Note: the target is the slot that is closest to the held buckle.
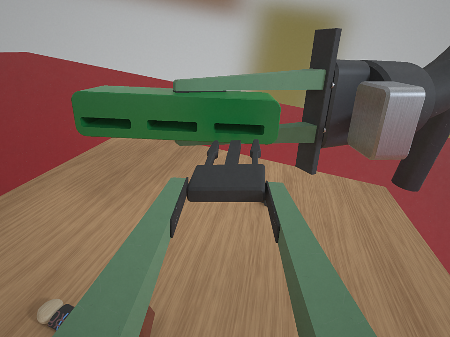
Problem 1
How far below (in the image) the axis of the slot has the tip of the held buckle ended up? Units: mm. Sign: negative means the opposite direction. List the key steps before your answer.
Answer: Tip at (236, 143), slot at (238, 129)
Gap along the axis ≈ 9.0 mm
Pushed straight in, it lands at (235, 138)
Its miss has a component of 9.8 px toward the bottom of the picture
Scale that way ≈ 1.7 px/mm
Offset = 9.8 / 1.7 = 5.8 mm
Final answer: 5.8
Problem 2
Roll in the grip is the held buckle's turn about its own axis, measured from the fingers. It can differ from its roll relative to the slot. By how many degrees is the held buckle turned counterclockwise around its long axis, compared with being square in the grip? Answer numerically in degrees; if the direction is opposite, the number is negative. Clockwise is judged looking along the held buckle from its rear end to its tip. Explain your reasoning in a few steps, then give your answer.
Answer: Across its tip, its midline runs from (213, 144) to (258, 142)
Square in the fingers, that would run from (213, 141) to (258, 145)
So it's rolled about 7° counterclockwise
Final answer: 7
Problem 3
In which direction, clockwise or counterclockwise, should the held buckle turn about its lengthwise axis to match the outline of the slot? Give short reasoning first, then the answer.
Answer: Across its tip, its midline runs from (213, 144) to (258, 142)
Matched to the slot, that would run from (213, 141) to (258, 145)
So it's rolled about 7° counterclockwise
Final answer: Clockwise
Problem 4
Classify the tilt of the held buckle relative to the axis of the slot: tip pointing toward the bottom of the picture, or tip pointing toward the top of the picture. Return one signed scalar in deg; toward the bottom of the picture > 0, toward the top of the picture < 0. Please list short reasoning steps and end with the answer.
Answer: Tip at (236, 143)
50 mm back along its center line: (224, 195)
If it were straight, that would be at (237, 181)
The difference has a component of 15.0 px toward the bottom of the picture
At about 2.34 px/mm, that's 15.0 / 2.34 = 6.4 mm
Its rear end leans asin(6.4 / 50) = 7° that way, so its tip points toward the top of the picture
Final answer: -7
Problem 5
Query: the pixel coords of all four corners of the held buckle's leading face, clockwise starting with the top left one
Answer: (213, 140), (258, 139), (258, 146), (214, 147)
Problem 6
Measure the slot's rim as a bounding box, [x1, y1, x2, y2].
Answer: [213, 123, 264, 134]
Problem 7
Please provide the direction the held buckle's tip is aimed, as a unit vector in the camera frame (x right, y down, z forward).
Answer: [0.12, -0.49, 0.86]
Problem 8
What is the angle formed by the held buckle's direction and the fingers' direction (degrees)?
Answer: 9
